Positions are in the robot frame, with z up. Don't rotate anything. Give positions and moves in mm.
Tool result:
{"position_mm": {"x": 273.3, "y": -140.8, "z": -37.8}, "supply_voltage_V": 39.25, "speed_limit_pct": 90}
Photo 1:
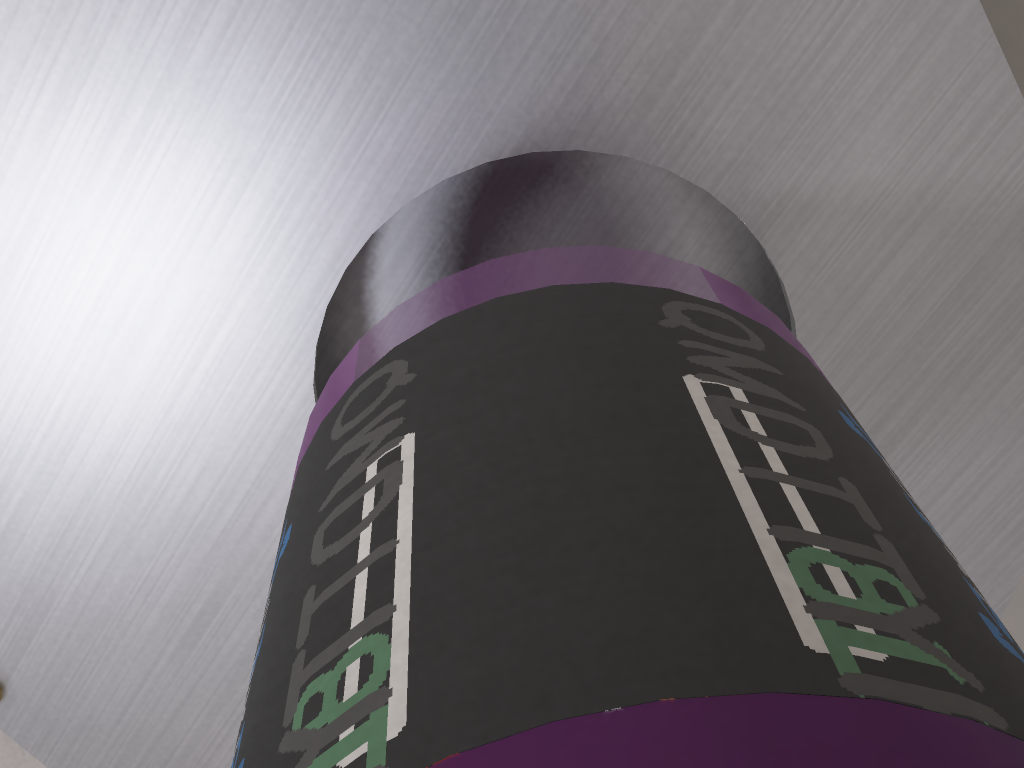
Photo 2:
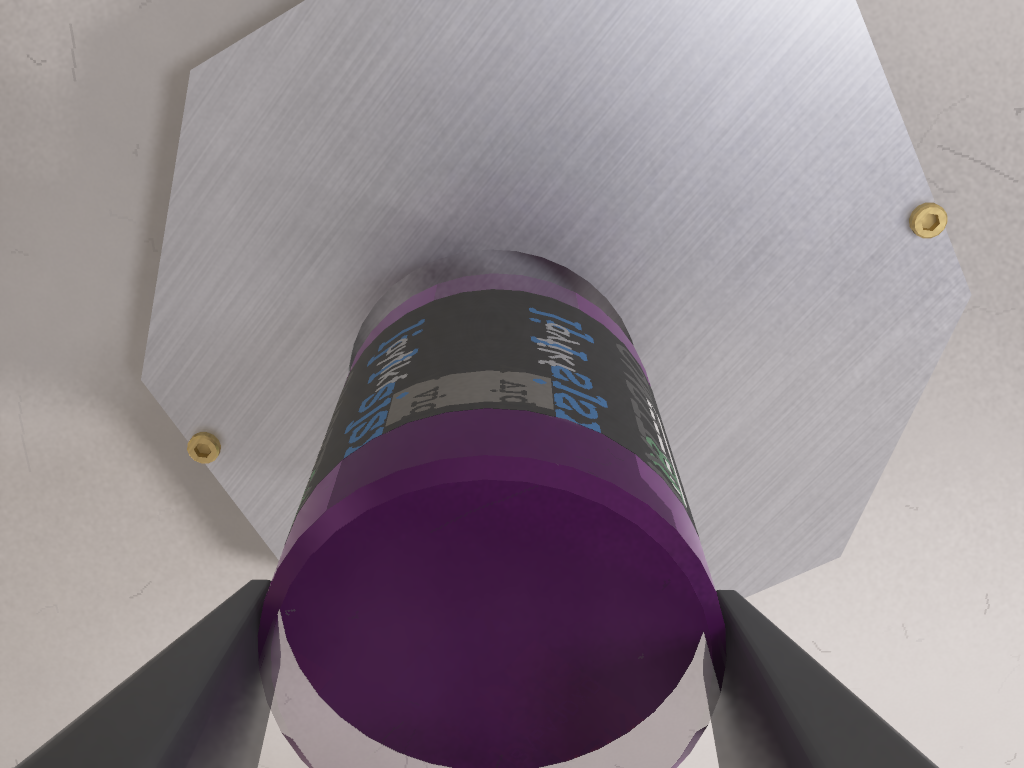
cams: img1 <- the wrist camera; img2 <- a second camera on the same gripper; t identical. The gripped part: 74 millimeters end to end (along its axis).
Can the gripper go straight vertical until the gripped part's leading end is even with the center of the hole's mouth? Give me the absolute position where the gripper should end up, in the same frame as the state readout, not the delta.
{"x": 273.3, "y": -140.8, "z": -56.2}
